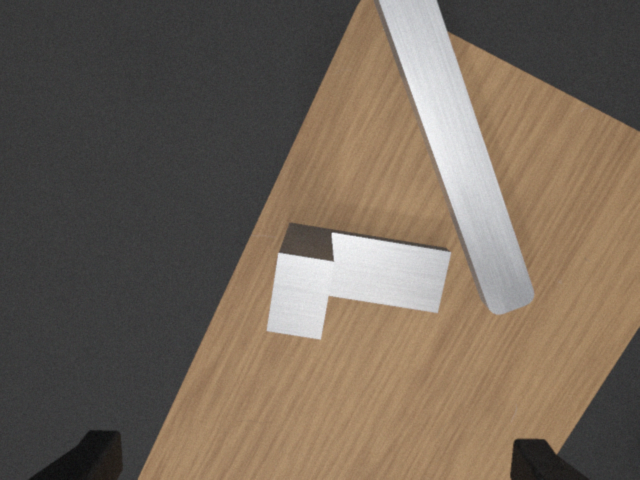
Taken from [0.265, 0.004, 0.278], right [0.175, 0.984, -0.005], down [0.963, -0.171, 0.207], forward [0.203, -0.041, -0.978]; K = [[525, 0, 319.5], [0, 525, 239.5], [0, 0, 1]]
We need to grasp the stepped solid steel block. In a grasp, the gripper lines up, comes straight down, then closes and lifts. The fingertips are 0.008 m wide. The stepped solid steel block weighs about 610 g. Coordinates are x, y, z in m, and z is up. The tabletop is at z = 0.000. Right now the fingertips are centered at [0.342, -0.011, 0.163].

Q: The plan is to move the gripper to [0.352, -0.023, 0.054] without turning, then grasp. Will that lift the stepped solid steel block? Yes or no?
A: No
